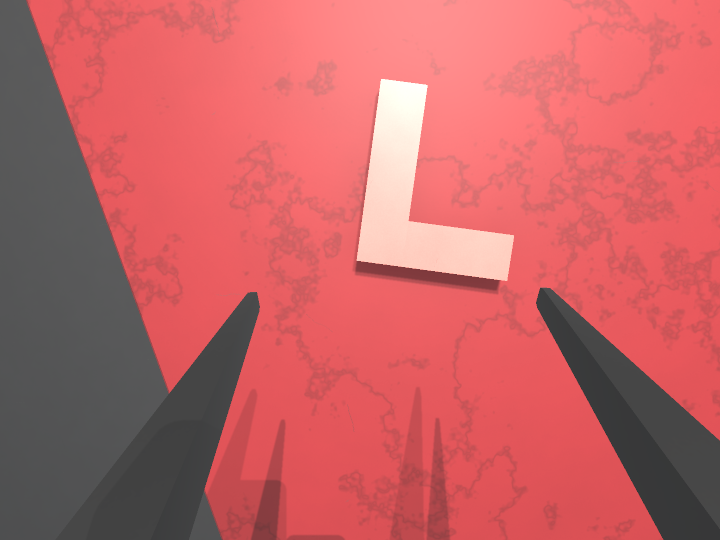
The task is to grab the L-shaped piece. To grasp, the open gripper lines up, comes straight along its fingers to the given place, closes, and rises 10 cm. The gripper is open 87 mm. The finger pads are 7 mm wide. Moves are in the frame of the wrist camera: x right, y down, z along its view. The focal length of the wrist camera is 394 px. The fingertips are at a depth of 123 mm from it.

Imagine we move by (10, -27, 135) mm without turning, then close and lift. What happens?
A finger hits the L-shaped piece on the way in.
